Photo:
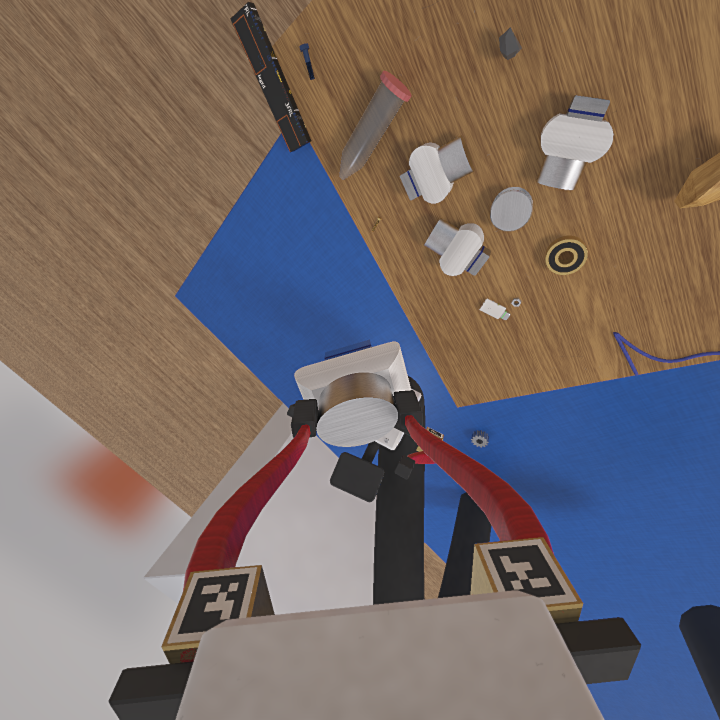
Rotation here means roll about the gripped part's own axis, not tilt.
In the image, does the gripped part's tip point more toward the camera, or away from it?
Away
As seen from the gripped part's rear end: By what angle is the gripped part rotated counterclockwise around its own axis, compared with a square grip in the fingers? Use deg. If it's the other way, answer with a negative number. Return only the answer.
12
